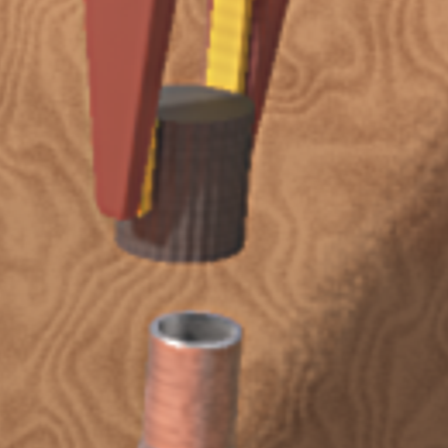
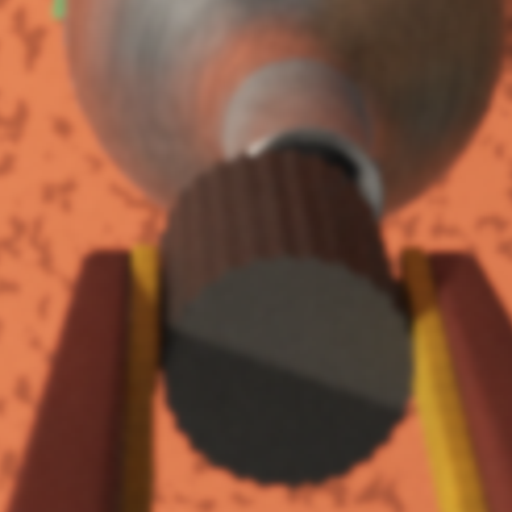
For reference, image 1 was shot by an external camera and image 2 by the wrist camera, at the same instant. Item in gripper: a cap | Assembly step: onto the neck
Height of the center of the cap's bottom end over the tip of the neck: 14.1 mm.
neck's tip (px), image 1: (196, 328)
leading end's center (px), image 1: (179, 242)
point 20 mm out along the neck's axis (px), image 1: (206, 199)
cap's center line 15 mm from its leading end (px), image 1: (186, 141)
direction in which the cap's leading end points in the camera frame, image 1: [0.03, 0.92, 0.39]
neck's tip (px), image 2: (307, 200)
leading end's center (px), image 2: (270, 255)
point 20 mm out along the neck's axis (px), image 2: (321, 304)
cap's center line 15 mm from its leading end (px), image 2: (283, 338)
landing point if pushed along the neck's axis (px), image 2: (264, 185)
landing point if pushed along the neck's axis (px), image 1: (173, 332)
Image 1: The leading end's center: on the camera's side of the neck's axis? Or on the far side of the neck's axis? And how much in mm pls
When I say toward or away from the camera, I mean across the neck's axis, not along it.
2.2 mm to the camera's side
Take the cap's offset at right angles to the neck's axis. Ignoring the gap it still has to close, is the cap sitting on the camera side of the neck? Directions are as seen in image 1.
Yes
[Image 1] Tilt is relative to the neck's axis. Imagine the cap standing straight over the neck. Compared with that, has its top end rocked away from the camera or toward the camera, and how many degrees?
Away from the camera, 2 degrees.
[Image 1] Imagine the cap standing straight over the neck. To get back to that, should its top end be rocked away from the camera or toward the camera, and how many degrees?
Toward the camera, 2 degrees.
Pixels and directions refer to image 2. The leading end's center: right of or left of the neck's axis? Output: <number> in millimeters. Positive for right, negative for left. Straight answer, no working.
-3.5
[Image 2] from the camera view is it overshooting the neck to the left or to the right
to the left
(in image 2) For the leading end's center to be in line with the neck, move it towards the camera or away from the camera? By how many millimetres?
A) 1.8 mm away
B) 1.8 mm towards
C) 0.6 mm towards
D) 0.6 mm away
A
